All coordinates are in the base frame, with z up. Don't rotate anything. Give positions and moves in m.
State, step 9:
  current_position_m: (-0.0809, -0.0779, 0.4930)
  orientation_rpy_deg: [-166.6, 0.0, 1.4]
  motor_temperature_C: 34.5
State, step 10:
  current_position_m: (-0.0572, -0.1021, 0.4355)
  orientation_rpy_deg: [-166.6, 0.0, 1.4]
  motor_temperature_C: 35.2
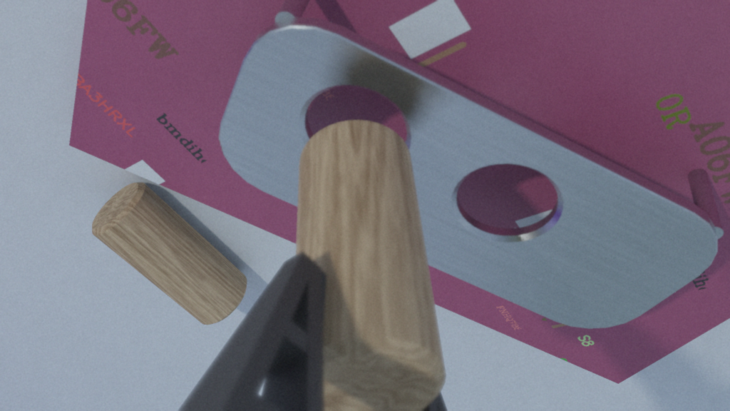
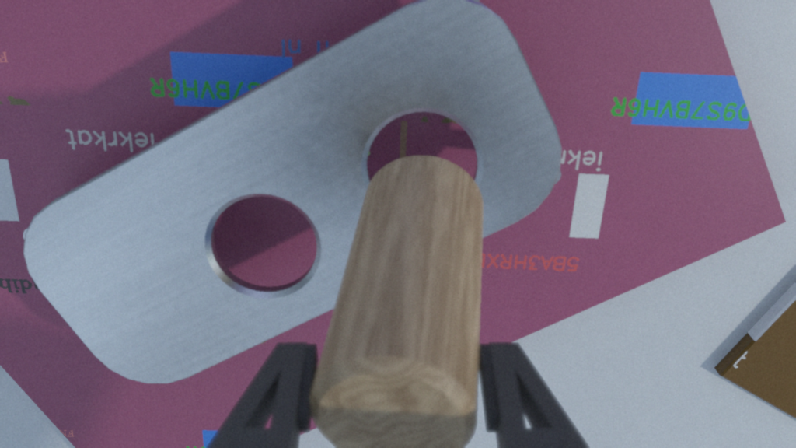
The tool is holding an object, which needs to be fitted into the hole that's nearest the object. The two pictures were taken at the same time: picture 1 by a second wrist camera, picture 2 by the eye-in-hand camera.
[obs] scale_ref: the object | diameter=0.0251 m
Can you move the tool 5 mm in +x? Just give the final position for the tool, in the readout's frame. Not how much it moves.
(-0.0522, -0.1021, 0.4355)

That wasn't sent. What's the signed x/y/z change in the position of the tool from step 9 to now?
(0.0237, -0.0242, -0.0575)
